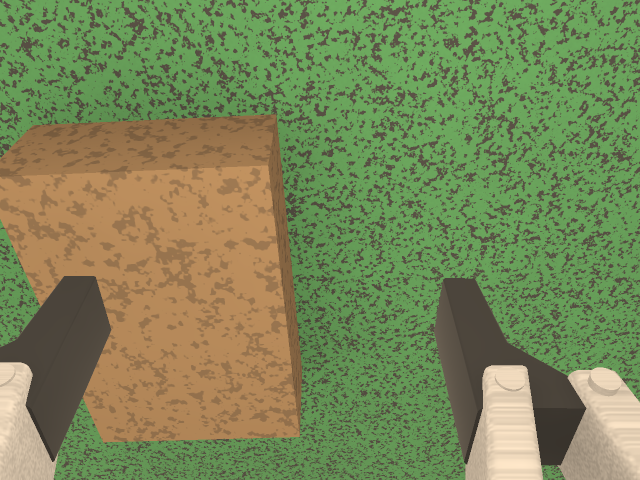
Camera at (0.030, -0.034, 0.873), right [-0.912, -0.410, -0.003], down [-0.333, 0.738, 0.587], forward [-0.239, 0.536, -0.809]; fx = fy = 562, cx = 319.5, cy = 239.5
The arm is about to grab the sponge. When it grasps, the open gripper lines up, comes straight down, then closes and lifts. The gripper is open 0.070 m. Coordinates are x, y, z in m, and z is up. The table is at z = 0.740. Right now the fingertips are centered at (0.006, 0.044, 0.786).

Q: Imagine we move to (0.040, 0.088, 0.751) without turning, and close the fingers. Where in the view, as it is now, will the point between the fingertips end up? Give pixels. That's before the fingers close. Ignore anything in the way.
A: (115, 293)

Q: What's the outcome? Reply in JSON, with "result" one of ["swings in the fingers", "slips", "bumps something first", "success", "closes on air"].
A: {"result": "bumps something first"}

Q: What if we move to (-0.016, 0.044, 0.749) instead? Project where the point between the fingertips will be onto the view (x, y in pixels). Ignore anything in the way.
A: (357, 238)

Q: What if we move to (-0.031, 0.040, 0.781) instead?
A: (431, 332)
